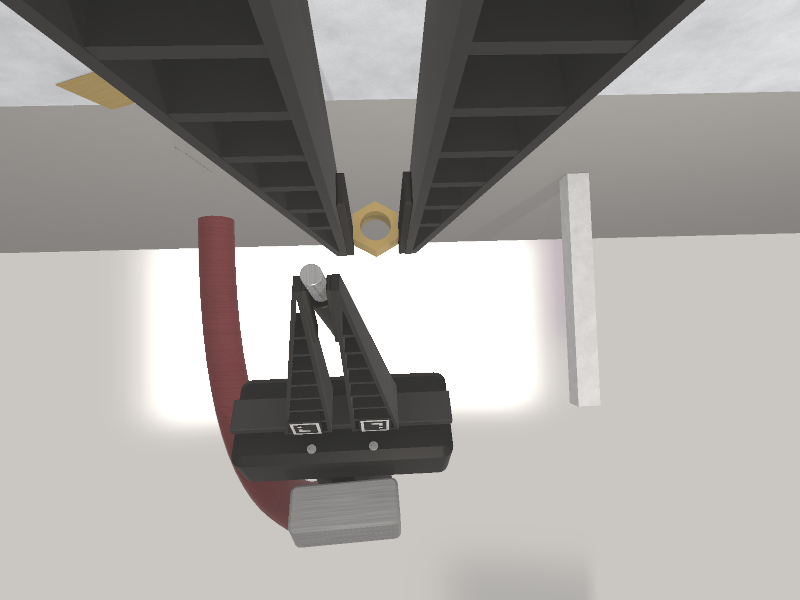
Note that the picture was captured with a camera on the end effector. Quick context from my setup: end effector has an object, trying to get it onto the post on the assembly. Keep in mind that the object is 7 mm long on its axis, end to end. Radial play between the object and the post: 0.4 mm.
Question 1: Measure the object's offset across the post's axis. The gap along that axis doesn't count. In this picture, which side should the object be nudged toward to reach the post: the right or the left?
It should be nudged toward the left.
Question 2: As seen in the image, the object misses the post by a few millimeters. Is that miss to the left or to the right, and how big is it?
To the right, 23.3 mm
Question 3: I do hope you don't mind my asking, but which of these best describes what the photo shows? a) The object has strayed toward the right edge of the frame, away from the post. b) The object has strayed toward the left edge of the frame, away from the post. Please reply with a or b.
a
